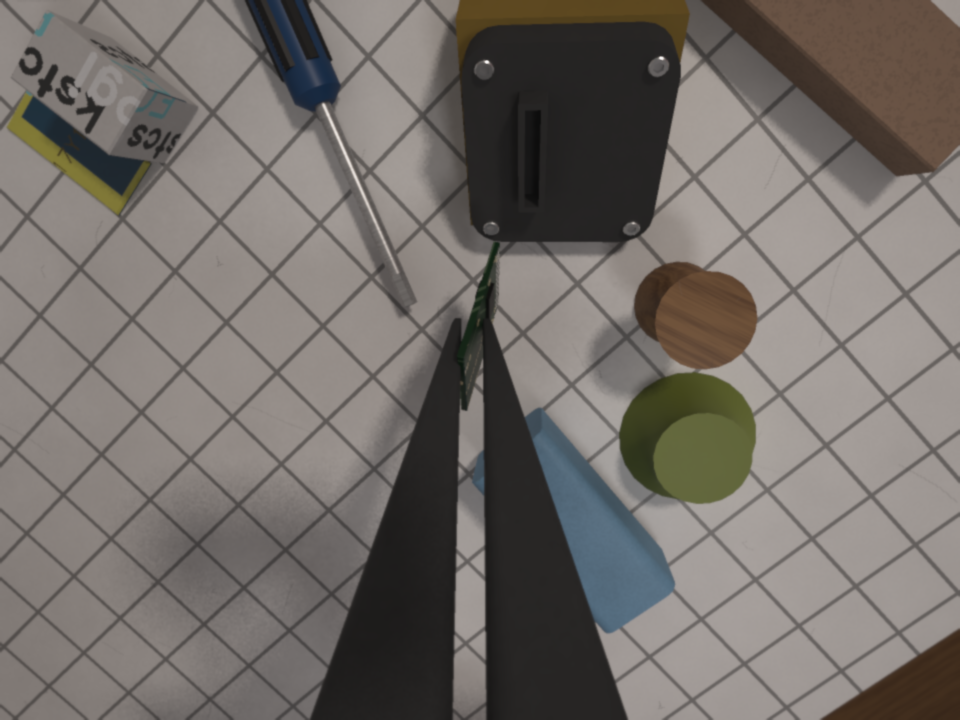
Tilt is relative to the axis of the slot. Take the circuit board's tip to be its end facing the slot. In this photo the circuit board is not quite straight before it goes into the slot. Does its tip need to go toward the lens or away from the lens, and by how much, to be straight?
Away from the lens, 8°
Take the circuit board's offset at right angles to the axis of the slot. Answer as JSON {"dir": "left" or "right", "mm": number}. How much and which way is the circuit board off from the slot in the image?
{"dir": "left", "mm": 7.6}
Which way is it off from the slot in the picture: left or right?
Left
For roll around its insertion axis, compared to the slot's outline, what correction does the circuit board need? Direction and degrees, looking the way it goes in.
Counterclockwise 3°
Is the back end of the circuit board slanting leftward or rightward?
It slants leftward.
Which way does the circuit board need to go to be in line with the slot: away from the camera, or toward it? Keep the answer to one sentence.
It needs to go toward the camera.
